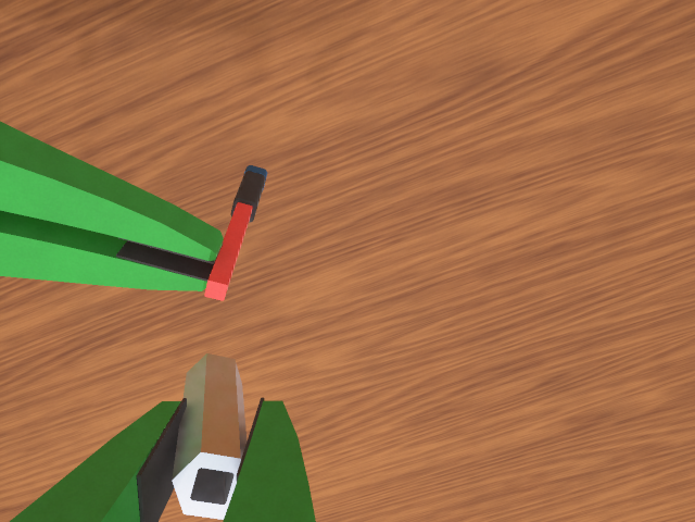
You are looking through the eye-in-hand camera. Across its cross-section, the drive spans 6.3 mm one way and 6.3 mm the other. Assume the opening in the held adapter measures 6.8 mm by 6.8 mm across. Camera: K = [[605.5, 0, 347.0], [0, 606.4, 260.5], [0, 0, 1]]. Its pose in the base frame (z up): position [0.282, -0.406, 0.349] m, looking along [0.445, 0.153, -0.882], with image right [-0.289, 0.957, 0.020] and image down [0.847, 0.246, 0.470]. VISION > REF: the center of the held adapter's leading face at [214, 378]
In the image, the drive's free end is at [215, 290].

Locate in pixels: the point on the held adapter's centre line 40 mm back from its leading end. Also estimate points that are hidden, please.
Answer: [212, 458]
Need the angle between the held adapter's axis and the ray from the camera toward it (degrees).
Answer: 23.3°
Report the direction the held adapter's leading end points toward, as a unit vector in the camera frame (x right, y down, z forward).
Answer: [-0.20, -0.22, 0.96]
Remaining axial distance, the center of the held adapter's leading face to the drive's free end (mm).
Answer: 39.4 mm
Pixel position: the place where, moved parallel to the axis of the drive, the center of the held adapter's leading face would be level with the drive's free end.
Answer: [237, 296]
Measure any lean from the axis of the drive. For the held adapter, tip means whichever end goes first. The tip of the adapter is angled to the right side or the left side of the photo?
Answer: It is angled to the left side.
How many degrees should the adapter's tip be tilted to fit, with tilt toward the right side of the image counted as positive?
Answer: 5.1°
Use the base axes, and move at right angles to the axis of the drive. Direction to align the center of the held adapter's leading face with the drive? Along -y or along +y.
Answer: -y
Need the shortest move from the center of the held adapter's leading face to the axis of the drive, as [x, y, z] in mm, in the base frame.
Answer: [-0.1, -7.1, -0.1]
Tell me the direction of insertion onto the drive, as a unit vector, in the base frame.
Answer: [-0.03, 0.01, -1.00]
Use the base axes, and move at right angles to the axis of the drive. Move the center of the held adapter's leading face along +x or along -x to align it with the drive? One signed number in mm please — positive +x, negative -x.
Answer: -0.1
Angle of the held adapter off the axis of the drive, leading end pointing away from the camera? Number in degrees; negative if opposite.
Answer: 19.4
